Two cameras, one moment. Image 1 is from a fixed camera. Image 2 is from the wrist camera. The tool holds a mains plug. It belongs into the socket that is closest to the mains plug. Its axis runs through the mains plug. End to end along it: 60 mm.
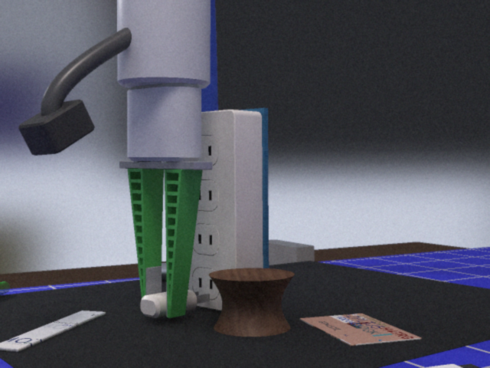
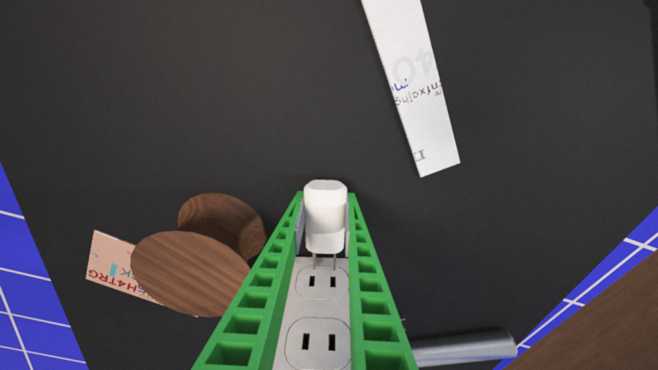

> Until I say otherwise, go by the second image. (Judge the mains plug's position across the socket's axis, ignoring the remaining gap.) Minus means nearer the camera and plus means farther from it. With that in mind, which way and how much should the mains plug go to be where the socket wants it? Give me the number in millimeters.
-10 mm

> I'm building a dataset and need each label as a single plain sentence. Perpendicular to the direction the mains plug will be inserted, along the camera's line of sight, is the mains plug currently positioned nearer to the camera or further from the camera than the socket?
It is positioned further from the camera.

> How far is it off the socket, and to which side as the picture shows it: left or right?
1 mm to the right
